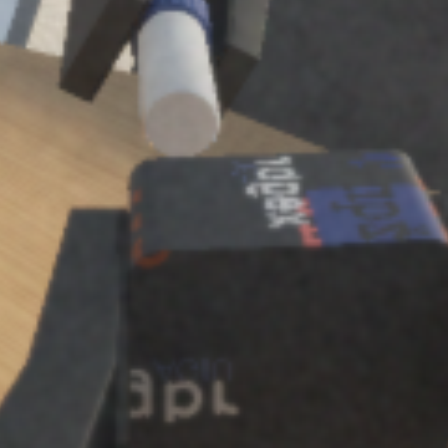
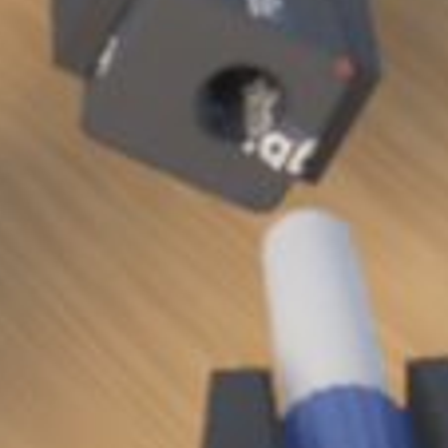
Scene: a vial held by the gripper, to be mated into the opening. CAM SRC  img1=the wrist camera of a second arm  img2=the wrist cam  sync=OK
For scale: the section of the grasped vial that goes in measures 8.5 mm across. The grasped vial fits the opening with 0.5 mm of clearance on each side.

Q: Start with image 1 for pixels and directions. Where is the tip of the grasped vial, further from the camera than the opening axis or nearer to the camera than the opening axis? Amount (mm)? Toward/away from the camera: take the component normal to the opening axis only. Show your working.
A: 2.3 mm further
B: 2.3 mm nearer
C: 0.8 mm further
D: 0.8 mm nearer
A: Image 1: leading end at (181, 125), opening at (239, 257)
Image 2: leading end at (306, 246), opening at (242, 108)
Let g be the gap along the axis, d the offset away from image 1's camera, and s the offset to the right in image 1
s ≈ -3.8 mm
In image 1 it looks 15.2 mm out along the axis: 0.4 g - 0.92 d - 0.03 s = 15.2
In image 2 it looks 13.6 mm out along the axis: 0.4 g + 0.69 d - 0.6 s = 13.6
Solving: g = 32.3 mm, d = -2.3 mm
Final answer: B
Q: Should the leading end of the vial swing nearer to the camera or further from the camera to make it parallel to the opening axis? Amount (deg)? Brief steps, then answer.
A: Leading end at (181, 125)
30 mm back along its center line: (172, 48)
If it were straight, that would be at (173, 48)
The difference has a component of 0.7 px nearer to the camera
At about 7.64 px/mm, that's 0.7 / 7.64 = 0.1 mm
Its tail end leans asin(0.1 / 30) = 0° that way
Final answer: 0°
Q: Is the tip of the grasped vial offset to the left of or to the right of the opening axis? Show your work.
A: Leading end at (181, 125), opening at (239, 257)
Gap along the axis ≈ 32.3 mm
Pushed straight in, it lands at (192, 240)
Its miss has a component of 43.6 px to the left
Scale that way ≈ 11.4 px/mm
Offset = 43.6 / 11.4 = 3.8 mm
Final answer: Left
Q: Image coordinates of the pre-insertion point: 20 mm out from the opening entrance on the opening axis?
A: (226, 179)
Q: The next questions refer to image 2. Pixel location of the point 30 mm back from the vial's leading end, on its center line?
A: (340, 422)
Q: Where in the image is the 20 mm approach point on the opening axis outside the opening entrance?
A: (252, 187)
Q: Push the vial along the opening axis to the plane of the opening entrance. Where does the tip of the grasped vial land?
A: (282, 110)
